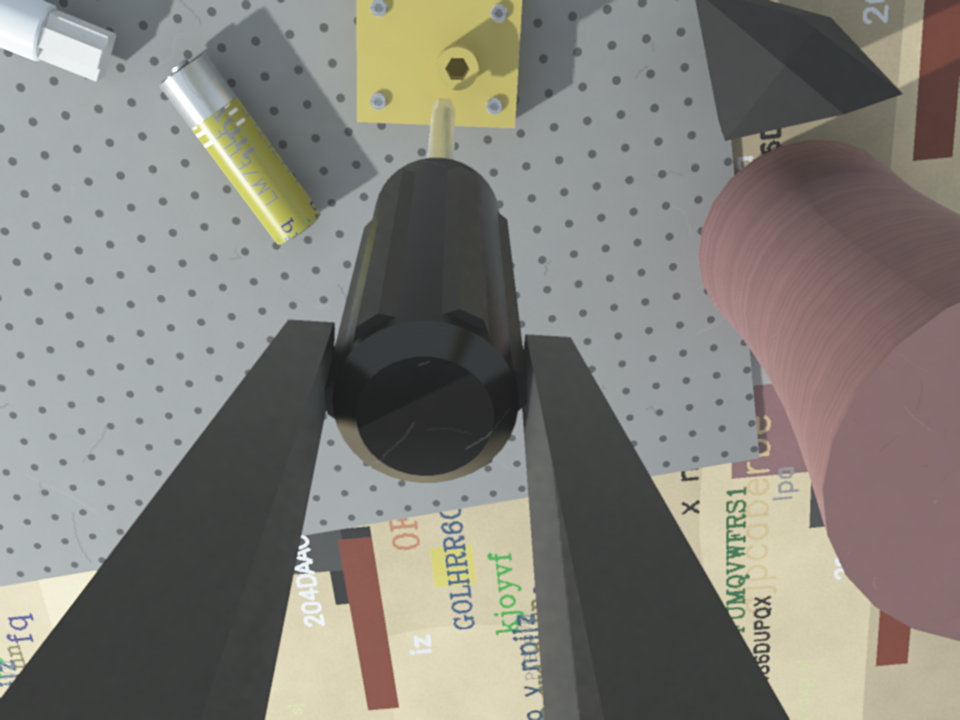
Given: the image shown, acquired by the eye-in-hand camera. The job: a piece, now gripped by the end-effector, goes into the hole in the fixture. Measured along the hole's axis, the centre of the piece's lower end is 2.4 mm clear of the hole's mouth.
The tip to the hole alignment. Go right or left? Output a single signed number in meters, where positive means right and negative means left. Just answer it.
0.0034
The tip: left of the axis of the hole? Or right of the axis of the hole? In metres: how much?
0.0034 m left
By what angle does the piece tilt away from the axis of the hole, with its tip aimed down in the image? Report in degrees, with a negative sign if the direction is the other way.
-3
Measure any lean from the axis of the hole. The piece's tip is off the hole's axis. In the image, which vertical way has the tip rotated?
Up
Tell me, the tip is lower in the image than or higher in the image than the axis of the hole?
Lower
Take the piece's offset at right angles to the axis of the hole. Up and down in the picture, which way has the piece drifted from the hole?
Down
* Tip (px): [443, 108]
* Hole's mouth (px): [457, 69]
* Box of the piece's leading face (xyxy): [433, 97, 454, 118]
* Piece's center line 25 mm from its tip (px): [442, 134]
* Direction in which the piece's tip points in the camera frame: [-0.02, -0.45, 0.89]
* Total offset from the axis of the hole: 0.0096 m
